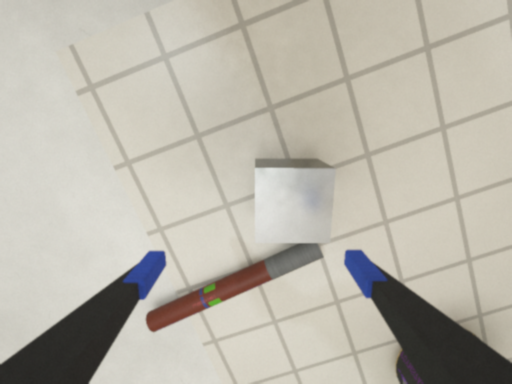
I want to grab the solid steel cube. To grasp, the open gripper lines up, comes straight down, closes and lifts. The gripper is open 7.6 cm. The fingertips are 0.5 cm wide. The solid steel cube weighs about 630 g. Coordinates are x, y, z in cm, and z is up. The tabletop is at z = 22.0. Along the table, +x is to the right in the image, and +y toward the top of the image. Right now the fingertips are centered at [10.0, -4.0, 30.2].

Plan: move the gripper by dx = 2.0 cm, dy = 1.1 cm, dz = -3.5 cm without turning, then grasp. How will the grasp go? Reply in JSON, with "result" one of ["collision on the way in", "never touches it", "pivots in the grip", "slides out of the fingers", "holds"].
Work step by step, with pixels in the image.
Open fingertips: [222, 209] and [362, 208]
Their height above the table: 4.7 cm
Way in: clear.
Between the pads: nothing. They close 0.3 cm short of it.
Answer: {"result": "never touches it"}

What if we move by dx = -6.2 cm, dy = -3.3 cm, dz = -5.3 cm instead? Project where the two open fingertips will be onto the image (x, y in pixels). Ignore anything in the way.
[99, 266] and [217, 265]

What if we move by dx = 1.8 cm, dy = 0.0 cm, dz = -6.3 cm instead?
[224, 212] and [340, 211]

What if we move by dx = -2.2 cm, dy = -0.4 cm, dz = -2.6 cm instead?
[139, 242] and [285, 241]

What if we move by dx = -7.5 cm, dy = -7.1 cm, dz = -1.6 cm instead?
[48, 363] and [187, 362]

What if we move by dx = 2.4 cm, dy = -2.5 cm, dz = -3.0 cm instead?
[230, 272] and [366, 271]

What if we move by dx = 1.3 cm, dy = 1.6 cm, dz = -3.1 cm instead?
[206, 201] and [351, 201]

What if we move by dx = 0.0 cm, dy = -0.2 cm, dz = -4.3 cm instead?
[189, 226] and [320, 225]

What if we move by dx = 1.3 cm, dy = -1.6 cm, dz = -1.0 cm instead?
[202, 277] and [361, 276]
